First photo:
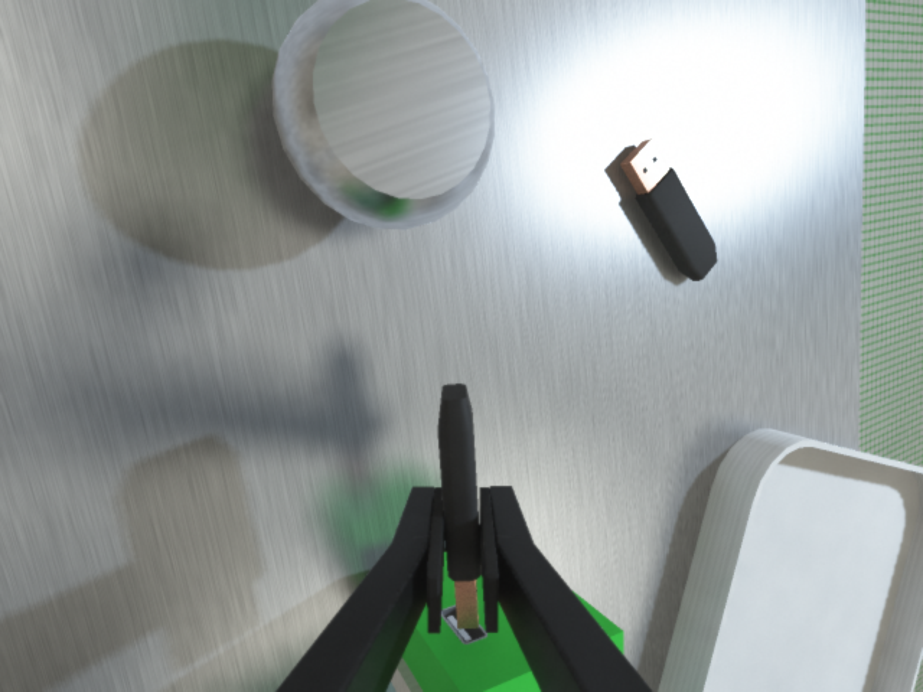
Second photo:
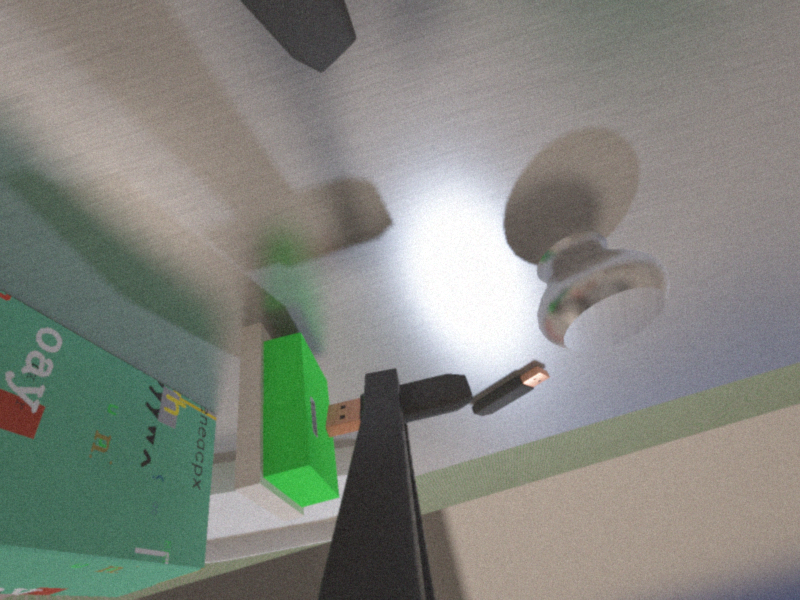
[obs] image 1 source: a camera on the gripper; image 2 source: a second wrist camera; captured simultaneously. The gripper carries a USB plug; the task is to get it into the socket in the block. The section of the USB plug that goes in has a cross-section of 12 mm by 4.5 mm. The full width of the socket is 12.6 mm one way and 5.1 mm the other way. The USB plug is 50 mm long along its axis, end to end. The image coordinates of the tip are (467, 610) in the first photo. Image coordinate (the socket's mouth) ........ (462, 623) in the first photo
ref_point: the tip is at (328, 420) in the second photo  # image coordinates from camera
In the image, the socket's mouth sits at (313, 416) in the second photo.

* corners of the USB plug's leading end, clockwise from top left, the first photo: (457, 593), (477, 592), (479, 628), (457, 630)
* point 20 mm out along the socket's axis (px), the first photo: (459, 540)
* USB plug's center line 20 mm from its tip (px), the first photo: (462, 526)
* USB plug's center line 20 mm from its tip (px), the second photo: (384, 407)
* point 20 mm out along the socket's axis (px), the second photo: (369, 402)
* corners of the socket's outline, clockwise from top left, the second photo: (310, 397), (314, 403), (317, 436), (313, 431)
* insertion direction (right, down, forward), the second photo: [-0.97, 0.23, -0.05]
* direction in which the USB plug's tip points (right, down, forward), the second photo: [-0.97, 0.23, 0.01]
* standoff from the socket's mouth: 4.9 mm
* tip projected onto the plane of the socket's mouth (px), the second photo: (314, 424)
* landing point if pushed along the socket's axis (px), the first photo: (468, 630)

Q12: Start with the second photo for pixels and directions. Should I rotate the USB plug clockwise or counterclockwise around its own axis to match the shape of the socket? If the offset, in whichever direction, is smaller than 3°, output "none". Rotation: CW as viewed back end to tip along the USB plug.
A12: counterclockwise

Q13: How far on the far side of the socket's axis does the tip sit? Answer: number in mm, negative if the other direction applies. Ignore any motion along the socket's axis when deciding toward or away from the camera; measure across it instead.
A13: -1.3

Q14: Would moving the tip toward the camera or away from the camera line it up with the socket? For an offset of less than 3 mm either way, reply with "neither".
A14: neither

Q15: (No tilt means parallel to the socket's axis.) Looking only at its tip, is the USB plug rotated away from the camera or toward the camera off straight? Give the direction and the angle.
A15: Away from the camera, 3.2°

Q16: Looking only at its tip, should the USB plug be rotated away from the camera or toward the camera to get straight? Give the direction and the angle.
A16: Toward the camera, 3.2°

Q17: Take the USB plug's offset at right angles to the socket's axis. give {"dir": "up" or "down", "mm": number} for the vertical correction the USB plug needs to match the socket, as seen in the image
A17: {"dir": "up", "mm": 2.6}

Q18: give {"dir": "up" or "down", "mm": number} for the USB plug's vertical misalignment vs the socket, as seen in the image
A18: {"dir": "down", "mm": 2.6}

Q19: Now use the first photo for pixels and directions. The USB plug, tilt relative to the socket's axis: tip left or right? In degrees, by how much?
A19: 1.3° right

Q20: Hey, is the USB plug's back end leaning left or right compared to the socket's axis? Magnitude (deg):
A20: 1.3° left
